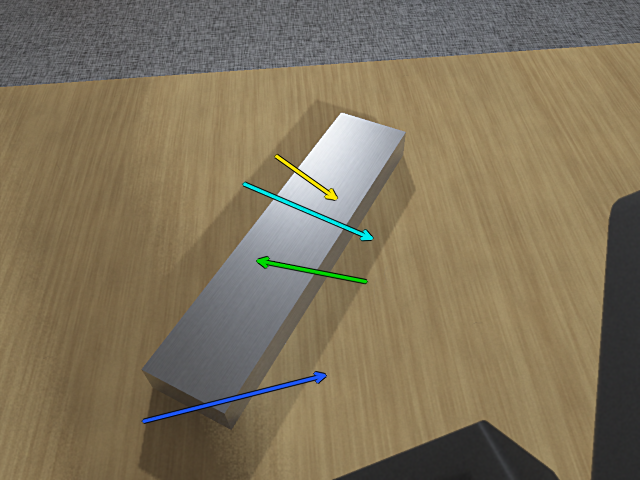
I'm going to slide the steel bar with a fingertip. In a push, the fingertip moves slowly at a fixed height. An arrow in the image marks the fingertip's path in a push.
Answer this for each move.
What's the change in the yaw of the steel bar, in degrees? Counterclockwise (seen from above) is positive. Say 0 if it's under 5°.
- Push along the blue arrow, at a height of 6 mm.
26
